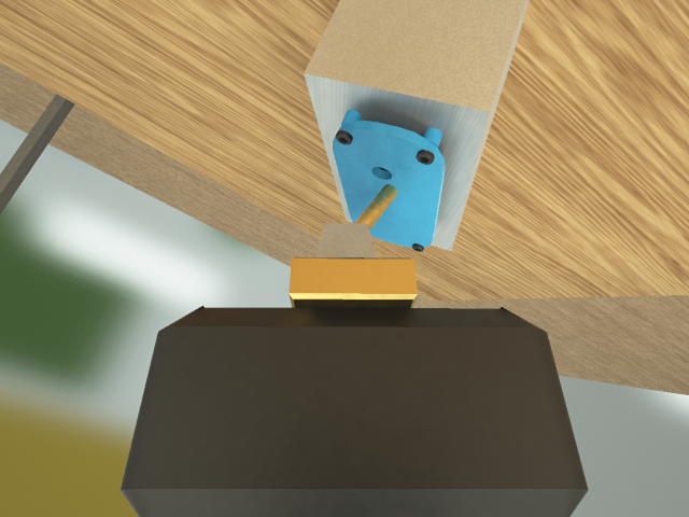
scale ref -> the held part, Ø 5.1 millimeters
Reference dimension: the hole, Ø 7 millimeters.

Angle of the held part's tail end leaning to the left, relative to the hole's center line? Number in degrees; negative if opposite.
15

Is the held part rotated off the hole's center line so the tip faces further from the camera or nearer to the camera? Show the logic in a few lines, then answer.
Tip at (390, 190)
10 mm back along its center line: (374, 211)
If it were straight, that would be at (380, 217)
The difference has a component of 2.3 px nearer to the camera
At about 1.31 px/mm, that's 2.3 / 1.31 = 1.8 mm
Its tail end leans asin(1.8 / 10) = 10° that way, so its tip points further from the camera
So: Further

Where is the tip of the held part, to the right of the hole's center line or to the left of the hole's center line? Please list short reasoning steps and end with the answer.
Tip at (390, 190), hole at (381, 173)
Gap along the axis ≈ 5.2 mm
Pushed straight in, it lands at (396, 177)
Its miss has a component of 14.5 px to the right
Scale that way ≈ 3.08 px/mm
Offset = 14.5 / 3.08 = 4.7 mm
So: Right
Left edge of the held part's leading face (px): (384, 186)
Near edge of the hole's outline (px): (383, 168)
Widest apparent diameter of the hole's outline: 21 px
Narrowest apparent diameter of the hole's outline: 11 px
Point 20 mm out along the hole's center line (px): (360, 226)
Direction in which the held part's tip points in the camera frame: [0.56, -0.70, 0.44]
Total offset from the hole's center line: 4.8 mm
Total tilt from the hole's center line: 18 deg
